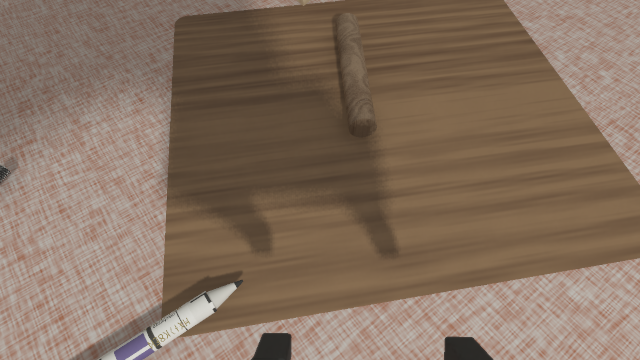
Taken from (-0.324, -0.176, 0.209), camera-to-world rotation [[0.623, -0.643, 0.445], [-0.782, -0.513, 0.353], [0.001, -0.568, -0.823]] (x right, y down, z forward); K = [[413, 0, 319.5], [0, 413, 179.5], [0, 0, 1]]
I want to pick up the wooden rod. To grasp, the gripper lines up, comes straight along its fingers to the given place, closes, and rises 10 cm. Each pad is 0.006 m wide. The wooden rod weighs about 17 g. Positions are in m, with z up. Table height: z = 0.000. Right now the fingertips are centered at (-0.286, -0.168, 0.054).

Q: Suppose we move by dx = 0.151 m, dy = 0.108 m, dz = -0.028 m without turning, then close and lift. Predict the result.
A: The fingers miss it, and close on air.

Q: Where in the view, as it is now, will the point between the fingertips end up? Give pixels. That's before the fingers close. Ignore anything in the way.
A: (359, 63)

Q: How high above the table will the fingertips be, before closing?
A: 0.026 m

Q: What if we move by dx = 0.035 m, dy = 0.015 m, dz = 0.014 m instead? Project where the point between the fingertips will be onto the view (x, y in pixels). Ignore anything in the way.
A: (391, 236)

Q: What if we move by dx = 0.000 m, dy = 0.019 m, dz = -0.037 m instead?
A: (324, 338)

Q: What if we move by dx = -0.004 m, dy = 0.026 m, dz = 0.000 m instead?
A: (304, 309)
